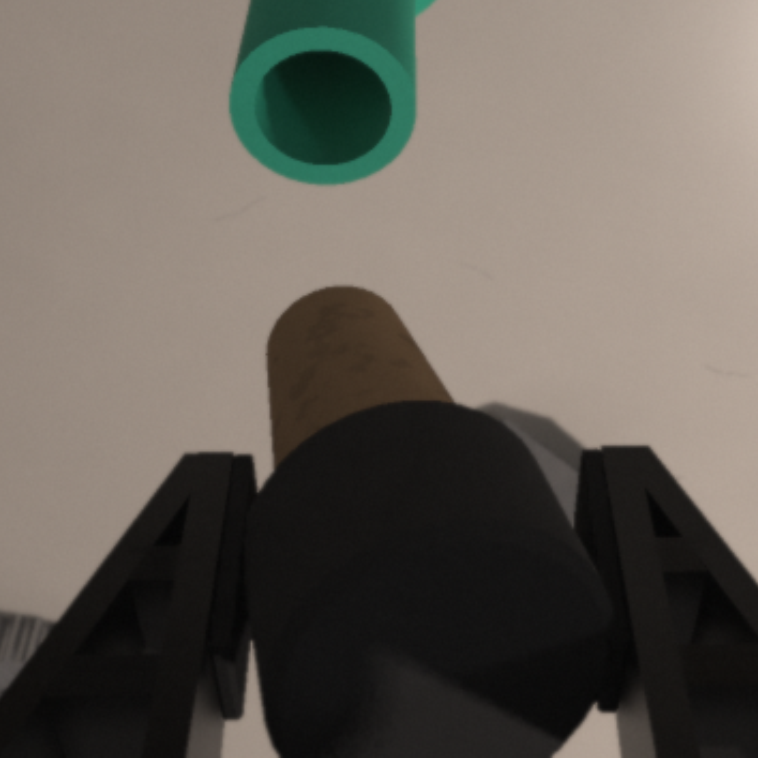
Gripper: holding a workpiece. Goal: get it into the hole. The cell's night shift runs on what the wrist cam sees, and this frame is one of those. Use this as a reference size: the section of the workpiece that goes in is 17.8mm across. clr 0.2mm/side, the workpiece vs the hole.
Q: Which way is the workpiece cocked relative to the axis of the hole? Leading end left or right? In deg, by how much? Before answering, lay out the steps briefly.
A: Leading end at (336, 348)
30 mm back along its center line: (399, 537)
If it were straight, that would be at (319, 607)
The difference has a component of 72.3 px right
At about 12.45 px/mm, that's 72.3 / 12.45 = 5.8 mm
Its rear end leans asin(5.8 / 30) = 11° that way, so its leading end points left
Answer: 11° left
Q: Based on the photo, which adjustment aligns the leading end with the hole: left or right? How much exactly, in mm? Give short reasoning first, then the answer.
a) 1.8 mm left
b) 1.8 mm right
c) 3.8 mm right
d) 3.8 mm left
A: Leading end at (336, 348), hole at (323, 109)
Gap along the axis ≈ 46.3 mm
Pushed straight in, it lands at (352, 104)
Its miss has a component of 28.9 px right
Scale that way ≈ 7.54 px/mm
Offset = 28.9 / 7.54 = 3.8 mm
Answer: d
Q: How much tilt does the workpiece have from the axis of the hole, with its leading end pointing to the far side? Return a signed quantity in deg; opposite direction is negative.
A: +15
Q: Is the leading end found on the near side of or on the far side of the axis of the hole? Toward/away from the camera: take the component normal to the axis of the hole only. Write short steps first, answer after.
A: Leading end at (336, 348), hole at (323, 109)
Gap along the axis ≈ 46.3 mm
Pushed straight in, it lands at (352, 104)
Its miss has a component of 7.3 px to the near side
Scale that way ≈ 6.33 px/mm
Offset = 7.3 / 6.33 = 1.2 mm
Answer: near side
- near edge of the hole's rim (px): (327, 50)
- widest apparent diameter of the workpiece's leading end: 141 px
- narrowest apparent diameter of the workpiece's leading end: 120 px
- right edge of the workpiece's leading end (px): (404, 346)
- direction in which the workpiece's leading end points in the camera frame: [-0.24, -0.33, 0.91]
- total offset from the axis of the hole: 4.0 mm
